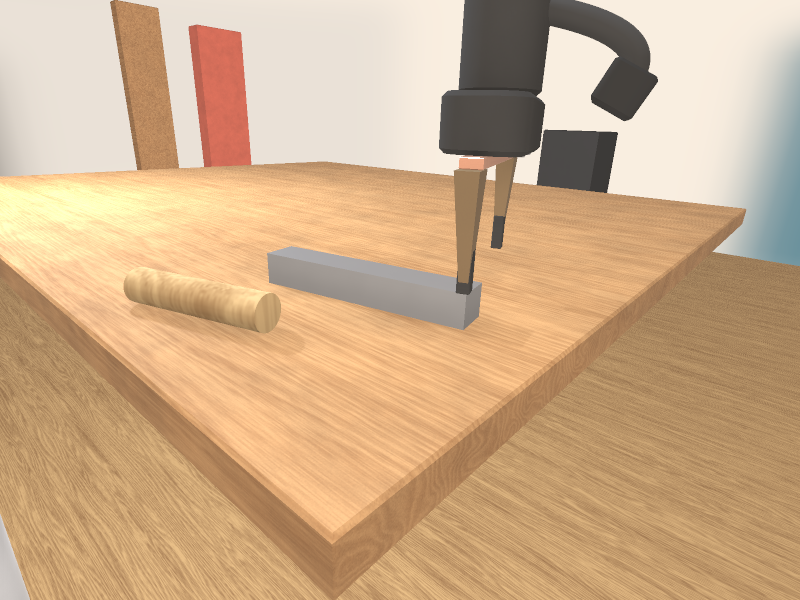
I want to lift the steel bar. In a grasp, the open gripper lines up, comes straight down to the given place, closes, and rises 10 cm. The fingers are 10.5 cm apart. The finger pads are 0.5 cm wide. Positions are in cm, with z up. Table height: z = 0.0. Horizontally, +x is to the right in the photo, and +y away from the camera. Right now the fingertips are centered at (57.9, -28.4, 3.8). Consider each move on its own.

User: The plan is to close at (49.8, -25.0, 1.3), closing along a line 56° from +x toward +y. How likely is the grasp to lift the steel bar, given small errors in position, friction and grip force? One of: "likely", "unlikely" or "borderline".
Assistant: likely

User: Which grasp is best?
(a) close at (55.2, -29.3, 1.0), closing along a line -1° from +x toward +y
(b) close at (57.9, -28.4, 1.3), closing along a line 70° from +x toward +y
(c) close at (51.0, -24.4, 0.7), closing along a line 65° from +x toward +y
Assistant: (c)

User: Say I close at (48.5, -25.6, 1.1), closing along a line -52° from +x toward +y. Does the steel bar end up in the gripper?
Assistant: No

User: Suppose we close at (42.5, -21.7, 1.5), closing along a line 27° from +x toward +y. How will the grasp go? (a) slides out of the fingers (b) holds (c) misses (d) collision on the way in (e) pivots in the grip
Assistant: a

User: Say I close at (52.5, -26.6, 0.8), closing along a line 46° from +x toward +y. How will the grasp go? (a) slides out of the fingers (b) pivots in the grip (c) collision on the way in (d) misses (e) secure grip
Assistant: b

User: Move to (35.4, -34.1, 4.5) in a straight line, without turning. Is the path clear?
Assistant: Yes.

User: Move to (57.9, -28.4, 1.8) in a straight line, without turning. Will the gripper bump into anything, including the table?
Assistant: No.

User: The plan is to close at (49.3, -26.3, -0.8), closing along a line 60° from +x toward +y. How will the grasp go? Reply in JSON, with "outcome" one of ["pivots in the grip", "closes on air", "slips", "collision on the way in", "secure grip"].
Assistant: {"outcome": "collision on the way in"}

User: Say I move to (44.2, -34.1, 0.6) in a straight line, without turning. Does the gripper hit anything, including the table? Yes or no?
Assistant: Yes

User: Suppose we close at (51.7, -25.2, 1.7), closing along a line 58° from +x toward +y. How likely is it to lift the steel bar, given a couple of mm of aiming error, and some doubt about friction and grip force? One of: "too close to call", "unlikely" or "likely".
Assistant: too close to call
